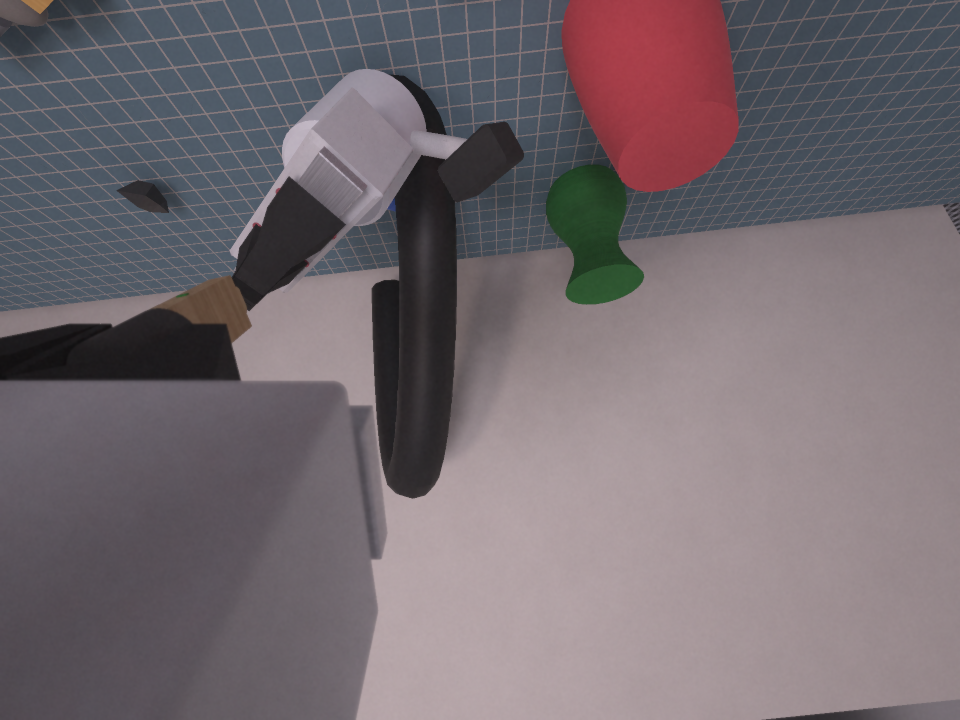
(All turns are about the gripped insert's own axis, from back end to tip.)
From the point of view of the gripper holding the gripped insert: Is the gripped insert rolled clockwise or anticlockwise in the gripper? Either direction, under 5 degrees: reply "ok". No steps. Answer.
anticlockwise
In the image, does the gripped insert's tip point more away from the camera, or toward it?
away
